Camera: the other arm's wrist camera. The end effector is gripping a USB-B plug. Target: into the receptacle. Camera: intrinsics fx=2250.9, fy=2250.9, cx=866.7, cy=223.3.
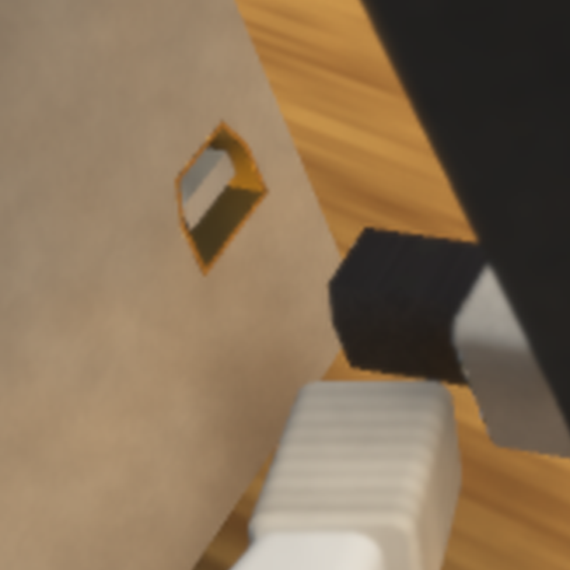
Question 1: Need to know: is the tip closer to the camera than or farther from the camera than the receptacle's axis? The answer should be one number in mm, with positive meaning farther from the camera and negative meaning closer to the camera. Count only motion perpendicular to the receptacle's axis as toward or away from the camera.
-4.8
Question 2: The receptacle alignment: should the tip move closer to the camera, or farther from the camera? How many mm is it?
farther, 4.8 mm
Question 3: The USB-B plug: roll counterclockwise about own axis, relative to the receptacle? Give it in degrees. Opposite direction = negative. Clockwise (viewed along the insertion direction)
0
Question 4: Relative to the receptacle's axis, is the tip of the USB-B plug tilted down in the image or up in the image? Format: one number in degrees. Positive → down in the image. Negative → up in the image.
+2
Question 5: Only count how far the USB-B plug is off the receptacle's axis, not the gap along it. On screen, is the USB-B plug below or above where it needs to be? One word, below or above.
below
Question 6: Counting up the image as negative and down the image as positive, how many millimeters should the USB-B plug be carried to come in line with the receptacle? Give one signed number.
-5.2 mm
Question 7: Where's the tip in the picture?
[358, 291]
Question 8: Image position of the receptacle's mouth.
[217, 192]
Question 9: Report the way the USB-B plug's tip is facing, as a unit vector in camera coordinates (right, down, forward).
[-0.95, -0.12, 0.30]
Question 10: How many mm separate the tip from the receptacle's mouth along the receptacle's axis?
16.4 mm
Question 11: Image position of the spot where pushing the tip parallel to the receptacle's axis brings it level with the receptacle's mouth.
[165, 255]
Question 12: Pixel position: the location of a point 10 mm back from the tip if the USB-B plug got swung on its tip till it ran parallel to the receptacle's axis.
[483, 314]
